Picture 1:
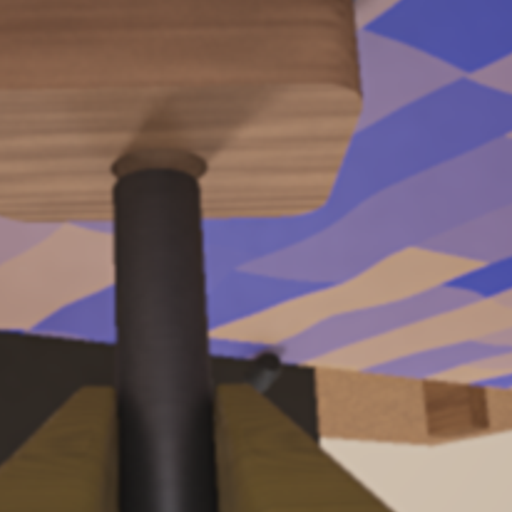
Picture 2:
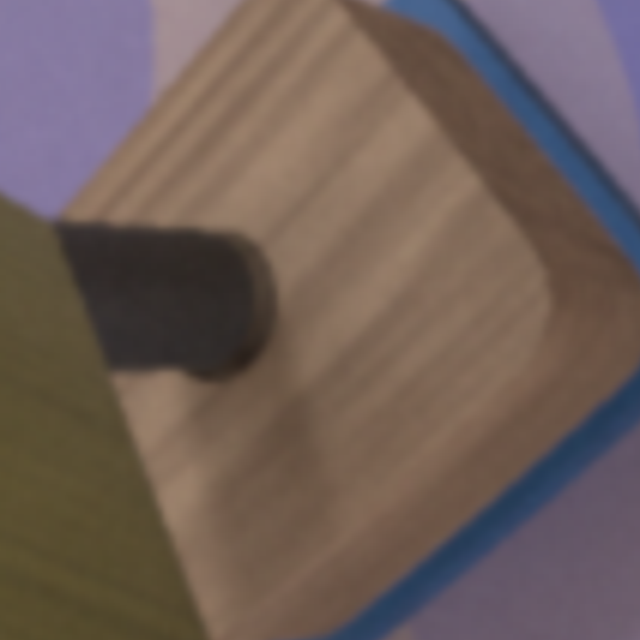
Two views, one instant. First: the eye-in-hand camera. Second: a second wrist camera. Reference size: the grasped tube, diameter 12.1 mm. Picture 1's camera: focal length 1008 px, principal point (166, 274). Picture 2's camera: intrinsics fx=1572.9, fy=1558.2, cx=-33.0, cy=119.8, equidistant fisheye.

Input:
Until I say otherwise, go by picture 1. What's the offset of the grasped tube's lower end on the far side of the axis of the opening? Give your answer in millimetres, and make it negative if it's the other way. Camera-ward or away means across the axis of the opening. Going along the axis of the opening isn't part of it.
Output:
0.0
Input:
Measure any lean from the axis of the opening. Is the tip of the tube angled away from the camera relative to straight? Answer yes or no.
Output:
yes
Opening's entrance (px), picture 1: (159, 169)
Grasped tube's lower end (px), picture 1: (156, 189)
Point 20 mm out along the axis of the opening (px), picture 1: (162, 308)
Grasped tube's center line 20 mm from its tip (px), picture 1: (161, 326)
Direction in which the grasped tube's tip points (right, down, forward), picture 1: [-0.04, -0.92, 0.39]
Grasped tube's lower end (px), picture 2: (196, 299)
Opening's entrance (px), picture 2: (214, 305)
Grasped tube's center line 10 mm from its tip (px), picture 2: (120, 298)
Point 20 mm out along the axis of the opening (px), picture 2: (52, 285)
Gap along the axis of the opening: 3.0 mm
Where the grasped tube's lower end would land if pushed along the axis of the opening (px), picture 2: (218, 302)
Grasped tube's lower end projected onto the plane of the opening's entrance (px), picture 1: (156, 169)
